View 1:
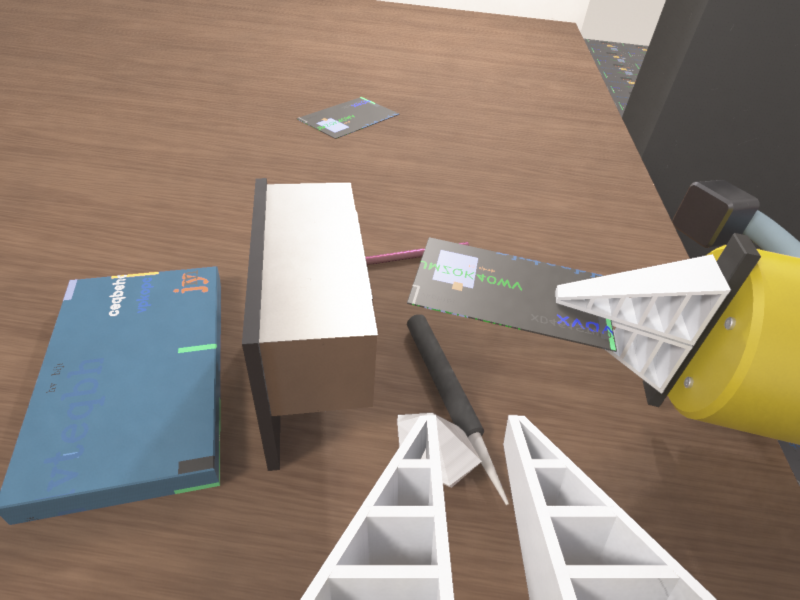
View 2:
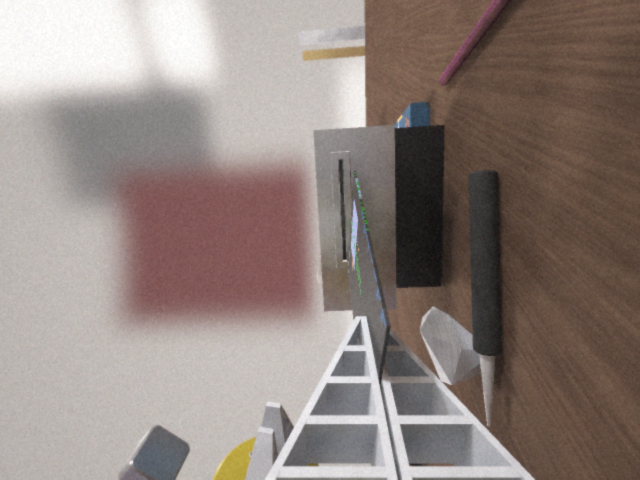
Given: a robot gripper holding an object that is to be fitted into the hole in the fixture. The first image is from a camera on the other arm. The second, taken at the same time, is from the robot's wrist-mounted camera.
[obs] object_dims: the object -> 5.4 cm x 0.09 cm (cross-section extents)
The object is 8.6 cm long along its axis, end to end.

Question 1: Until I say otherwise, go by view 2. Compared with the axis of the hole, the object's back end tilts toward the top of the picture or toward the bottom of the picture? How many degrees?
22 deg down
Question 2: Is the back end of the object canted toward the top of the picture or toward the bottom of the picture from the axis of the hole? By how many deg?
22 deg down
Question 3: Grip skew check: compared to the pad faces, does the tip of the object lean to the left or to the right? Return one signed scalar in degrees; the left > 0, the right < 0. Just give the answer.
0
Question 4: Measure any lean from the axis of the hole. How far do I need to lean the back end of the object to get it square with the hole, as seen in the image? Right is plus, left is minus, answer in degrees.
-3°
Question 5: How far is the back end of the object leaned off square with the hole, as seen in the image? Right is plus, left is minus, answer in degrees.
3°
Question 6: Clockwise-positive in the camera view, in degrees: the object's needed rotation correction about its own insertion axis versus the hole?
-4°
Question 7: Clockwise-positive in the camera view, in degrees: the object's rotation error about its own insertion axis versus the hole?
4°
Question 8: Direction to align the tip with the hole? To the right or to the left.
Left
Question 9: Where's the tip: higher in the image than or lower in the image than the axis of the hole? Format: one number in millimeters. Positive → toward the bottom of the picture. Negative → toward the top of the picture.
2.7
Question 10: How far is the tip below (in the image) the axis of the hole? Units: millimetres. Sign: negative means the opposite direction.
2.7
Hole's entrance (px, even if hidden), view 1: (363, 259)
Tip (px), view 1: (418, 267)
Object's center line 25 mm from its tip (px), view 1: (472, 279)
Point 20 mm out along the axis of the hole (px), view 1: (407, 257)
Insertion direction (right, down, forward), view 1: [-0.98, 0.06, -0.17]
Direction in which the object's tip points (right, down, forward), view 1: [-0.97, -0.22, 0.09]
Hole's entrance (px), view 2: (342, 211)
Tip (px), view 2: (351, 224)
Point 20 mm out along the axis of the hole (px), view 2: (343, 217)
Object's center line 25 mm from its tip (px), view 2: (356, 256)
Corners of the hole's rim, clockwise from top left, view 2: (338, 160), (342, 160), (346, 259), (343, 259)
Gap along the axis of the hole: 24.8 mm
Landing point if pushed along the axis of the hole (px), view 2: (349, 216)
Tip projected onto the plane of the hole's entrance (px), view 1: (364, 270)
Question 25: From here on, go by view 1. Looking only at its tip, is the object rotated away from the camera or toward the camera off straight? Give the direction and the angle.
Away from the camera, 16°
